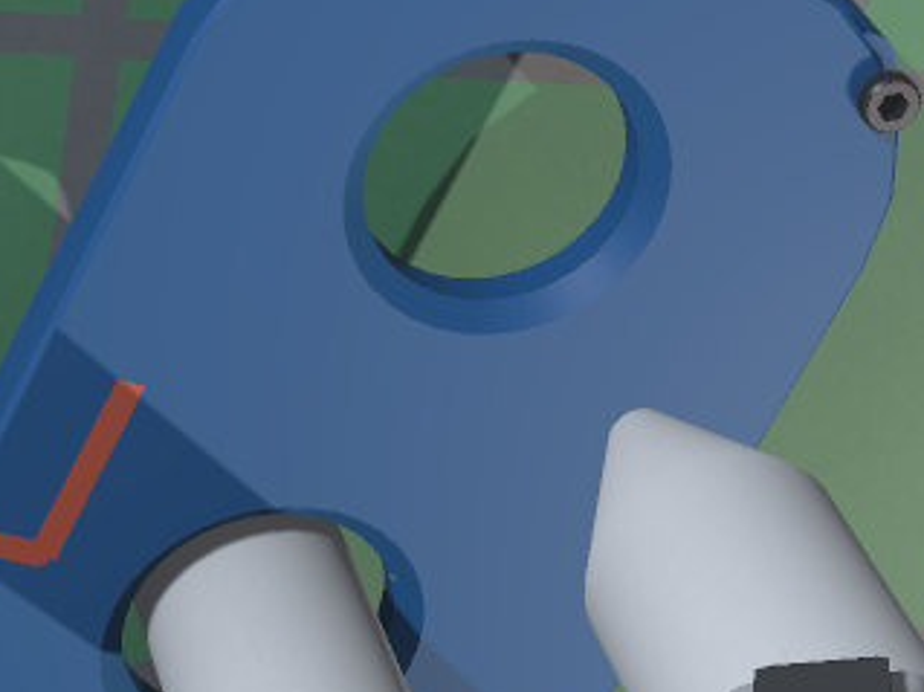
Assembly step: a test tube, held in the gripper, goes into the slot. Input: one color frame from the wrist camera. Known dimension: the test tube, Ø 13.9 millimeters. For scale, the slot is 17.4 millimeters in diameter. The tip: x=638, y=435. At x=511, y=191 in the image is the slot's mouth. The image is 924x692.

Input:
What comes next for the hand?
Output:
It's lined up and straight, so slide it straight in.
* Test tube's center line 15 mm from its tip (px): x=730, y=594
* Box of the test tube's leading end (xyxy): [608, 408, 669, 461]
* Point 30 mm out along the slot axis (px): x=669, y=459
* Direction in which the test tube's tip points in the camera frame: [-0.43, -0.52, 0.74]
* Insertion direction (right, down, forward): [-0.43, -0.52, 0.74]
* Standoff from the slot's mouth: 25.6 mm
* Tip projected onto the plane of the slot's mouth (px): x=507, y=209
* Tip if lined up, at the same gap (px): x=643, y=415
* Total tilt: 0.1°
